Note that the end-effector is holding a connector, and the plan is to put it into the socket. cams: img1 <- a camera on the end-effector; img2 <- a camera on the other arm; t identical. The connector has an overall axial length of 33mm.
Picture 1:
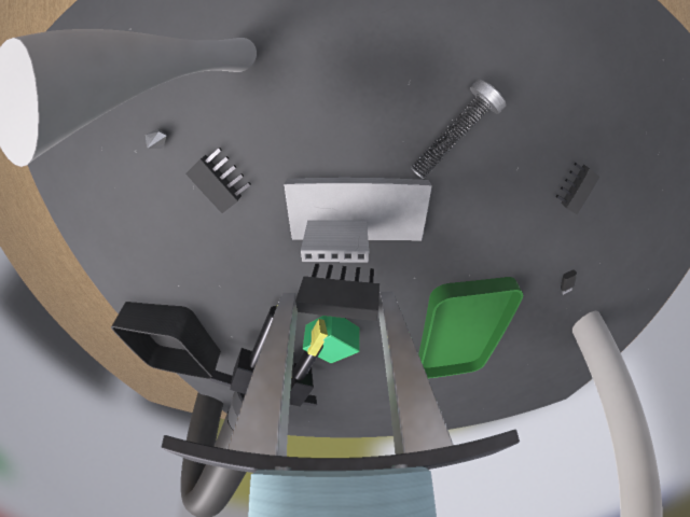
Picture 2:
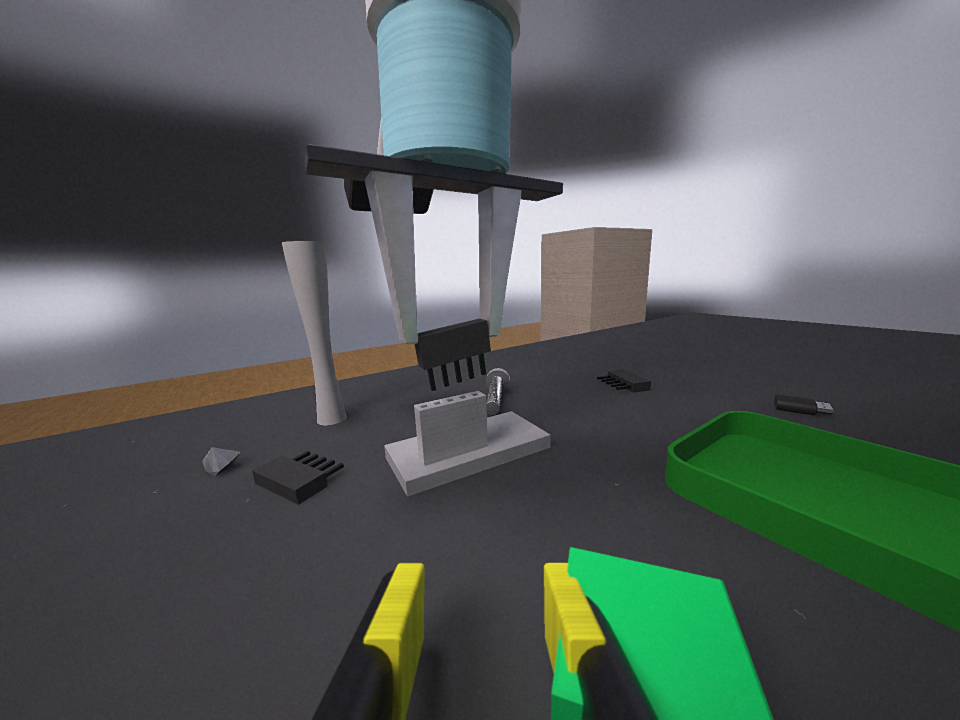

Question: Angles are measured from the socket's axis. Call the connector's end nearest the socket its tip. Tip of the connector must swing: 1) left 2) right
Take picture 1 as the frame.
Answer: 1
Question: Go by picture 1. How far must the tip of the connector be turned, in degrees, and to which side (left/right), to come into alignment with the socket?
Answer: 6 degrees, left
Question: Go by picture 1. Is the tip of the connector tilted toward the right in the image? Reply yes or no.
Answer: yes
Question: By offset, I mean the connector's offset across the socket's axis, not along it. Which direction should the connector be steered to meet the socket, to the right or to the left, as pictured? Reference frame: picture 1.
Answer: It should be steered to the left.
